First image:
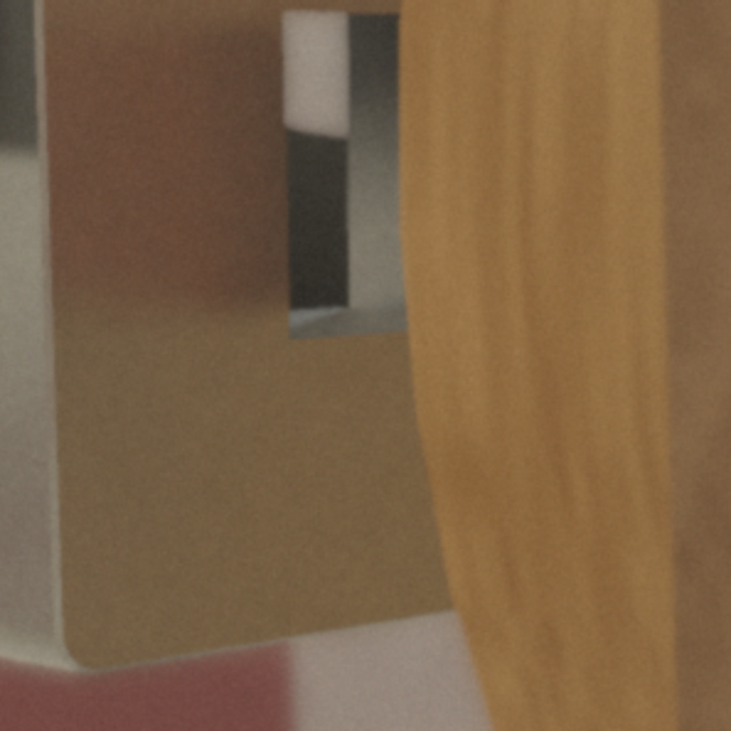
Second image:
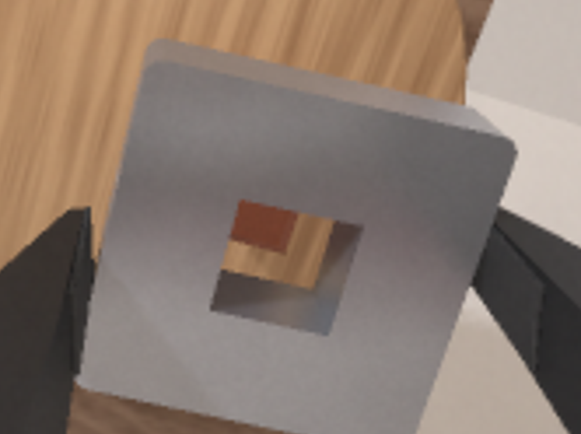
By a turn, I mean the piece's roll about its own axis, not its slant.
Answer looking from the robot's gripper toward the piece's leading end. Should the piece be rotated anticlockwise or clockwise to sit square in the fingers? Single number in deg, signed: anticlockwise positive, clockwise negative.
15
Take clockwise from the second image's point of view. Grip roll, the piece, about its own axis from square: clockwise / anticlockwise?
clockwise
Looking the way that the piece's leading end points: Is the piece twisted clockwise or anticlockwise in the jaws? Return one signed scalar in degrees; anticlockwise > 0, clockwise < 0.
-15
